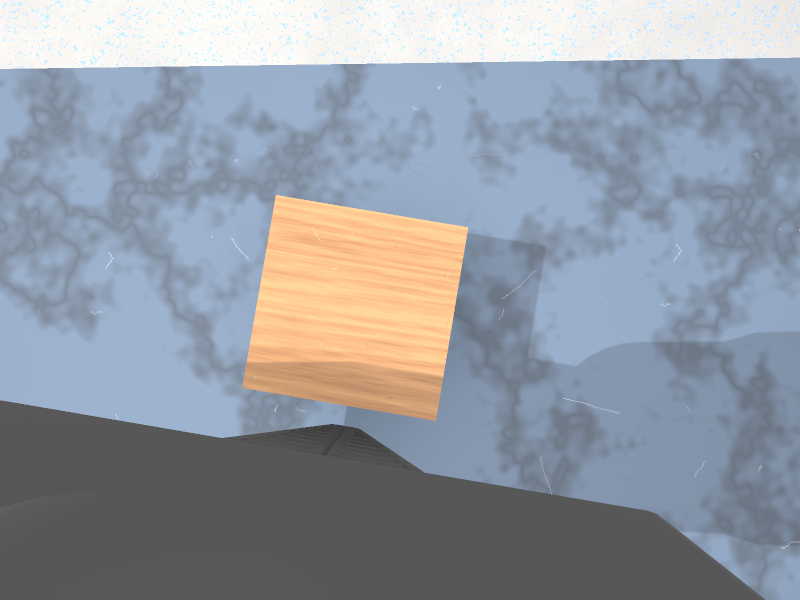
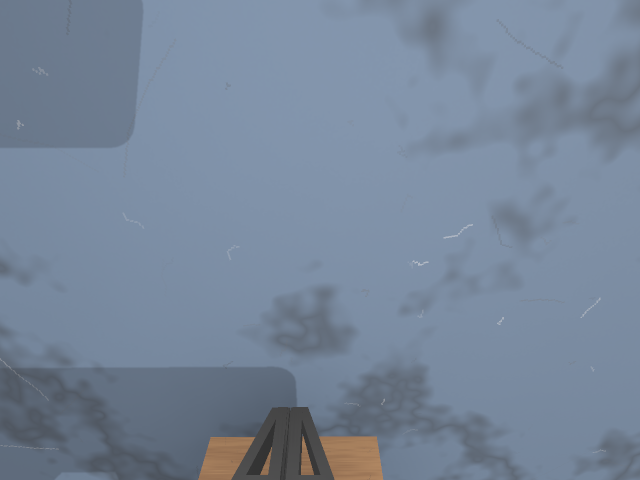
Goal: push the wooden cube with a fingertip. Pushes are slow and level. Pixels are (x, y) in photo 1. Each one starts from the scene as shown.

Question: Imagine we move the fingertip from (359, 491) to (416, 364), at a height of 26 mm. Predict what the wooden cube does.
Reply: It slides, and turns counterclockwise by about 10° (seen from above).

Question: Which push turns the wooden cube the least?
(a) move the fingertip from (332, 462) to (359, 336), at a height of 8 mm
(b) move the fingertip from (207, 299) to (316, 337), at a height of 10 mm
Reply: (a)

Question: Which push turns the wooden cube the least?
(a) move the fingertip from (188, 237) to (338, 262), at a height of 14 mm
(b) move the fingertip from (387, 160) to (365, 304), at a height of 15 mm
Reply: (b)

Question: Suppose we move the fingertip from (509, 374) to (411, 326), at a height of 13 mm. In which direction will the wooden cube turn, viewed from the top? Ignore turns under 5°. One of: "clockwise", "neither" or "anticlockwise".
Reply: neither

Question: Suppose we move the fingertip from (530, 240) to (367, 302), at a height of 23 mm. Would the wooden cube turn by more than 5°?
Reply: Yes.

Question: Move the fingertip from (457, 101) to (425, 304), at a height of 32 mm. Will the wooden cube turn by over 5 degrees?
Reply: Yes

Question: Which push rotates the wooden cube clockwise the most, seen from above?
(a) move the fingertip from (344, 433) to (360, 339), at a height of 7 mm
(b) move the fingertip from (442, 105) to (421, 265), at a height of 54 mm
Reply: (b)
